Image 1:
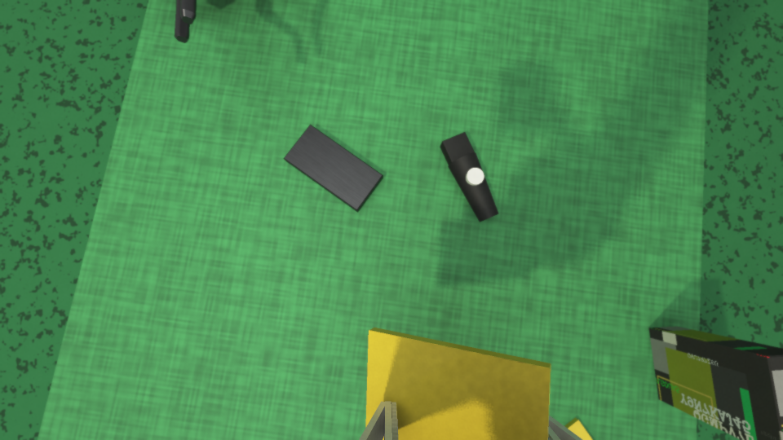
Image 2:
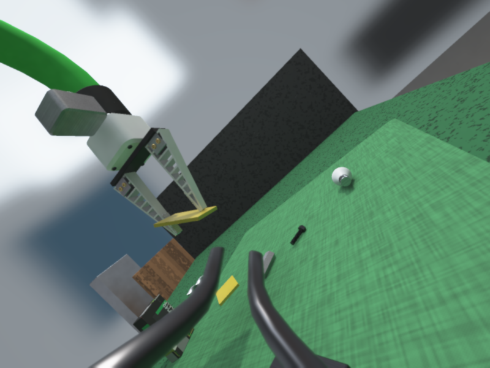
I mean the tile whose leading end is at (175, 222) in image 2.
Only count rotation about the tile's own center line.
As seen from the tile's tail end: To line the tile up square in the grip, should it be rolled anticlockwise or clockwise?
clockwise

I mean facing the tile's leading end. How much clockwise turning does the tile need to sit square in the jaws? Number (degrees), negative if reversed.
-29
